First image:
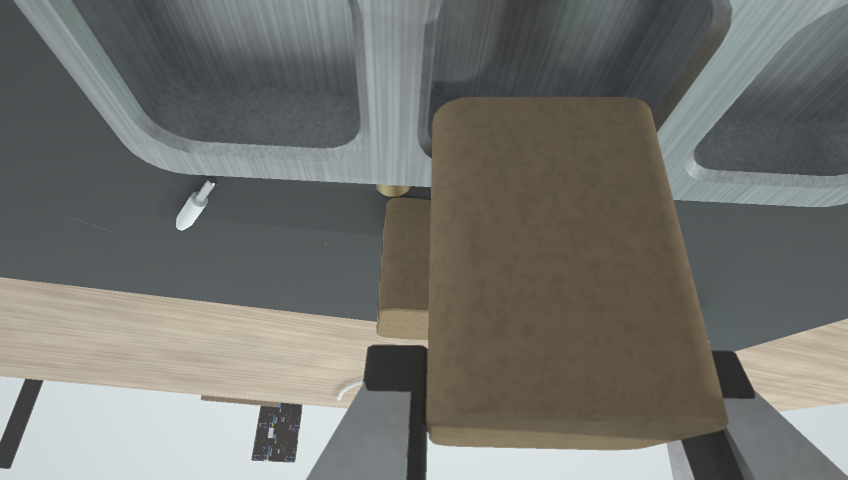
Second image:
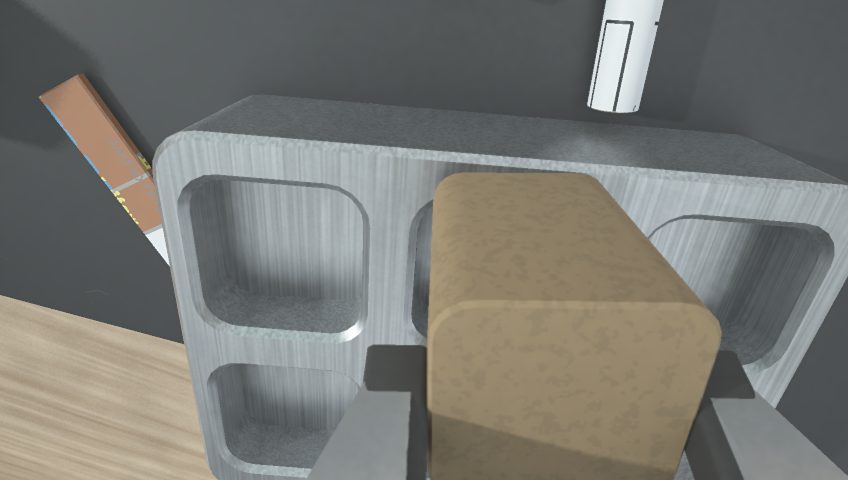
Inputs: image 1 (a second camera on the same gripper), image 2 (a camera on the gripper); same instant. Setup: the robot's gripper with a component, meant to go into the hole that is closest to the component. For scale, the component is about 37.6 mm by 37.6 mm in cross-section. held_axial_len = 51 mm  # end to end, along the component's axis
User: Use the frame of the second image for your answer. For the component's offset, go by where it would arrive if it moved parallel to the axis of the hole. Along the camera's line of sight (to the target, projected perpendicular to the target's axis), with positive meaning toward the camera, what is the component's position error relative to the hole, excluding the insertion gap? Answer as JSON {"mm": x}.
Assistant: {"mm": 11.9}
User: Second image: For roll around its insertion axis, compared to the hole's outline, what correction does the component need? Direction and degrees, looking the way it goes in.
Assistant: Clockwise 4.6°
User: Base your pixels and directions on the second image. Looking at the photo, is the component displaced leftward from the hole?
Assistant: No
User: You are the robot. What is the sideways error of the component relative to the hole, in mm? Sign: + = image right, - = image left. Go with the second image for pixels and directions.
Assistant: +5.7 mm
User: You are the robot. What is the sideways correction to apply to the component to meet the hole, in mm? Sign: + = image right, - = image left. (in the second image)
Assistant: -5.7 mm
